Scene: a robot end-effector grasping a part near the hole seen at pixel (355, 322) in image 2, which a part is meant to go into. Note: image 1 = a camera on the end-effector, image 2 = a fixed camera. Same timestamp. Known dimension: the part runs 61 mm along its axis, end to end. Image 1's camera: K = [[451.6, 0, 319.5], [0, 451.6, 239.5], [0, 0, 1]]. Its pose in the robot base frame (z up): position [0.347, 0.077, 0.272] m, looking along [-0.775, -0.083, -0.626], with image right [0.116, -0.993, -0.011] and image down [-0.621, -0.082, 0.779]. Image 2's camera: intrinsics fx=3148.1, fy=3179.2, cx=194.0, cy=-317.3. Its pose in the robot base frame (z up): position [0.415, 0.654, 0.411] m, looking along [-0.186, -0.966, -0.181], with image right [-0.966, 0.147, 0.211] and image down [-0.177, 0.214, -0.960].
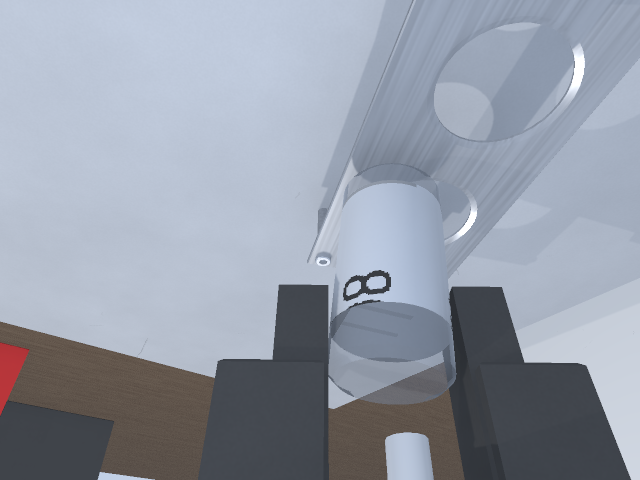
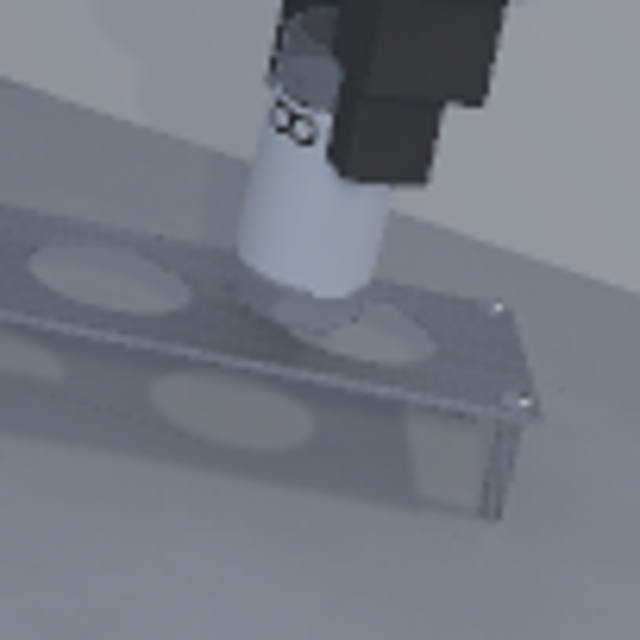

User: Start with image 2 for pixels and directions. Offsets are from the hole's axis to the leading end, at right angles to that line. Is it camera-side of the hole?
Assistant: Yes.

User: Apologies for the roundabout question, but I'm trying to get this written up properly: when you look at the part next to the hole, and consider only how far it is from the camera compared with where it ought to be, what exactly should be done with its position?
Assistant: Move it farther from the camera

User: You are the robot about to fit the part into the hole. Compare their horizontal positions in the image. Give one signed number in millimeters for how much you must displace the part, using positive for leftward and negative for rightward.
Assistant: -14.1 mm

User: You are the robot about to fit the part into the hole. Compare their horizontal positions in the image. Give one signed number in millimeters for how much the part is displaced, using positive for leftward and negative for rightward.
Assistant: +14.1 mm

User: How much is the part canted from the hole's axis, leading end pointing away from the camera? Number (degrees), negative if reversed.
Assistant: +6

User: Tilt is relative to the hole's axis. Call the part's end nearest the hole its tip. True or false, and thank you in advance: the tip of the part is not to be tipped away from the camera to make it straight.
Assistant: True
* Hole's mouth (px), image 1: (419, 218)
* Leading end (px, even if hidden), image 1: (390, 195)
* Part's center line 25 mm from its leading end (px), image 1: (390, 258)
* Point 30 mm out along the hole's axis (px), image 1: (431, 288)
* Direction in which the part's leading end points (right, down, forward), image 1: [0.11, -0.76, 0.64]
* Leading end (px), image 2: (292, 300)
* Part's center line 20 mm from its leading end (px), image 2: (313, 215)
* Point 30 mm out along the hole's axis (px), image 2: (386, 192)
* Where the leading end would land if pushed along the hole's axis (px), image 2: (283, 340)
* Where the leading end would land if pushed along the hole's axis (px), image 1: (388, 175)

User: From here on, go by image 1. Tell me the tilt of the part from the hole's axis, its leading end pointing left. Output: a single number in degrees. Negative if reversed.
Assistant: -5

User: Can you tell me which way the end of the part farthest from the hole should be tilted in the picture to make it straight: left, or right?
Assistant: Right
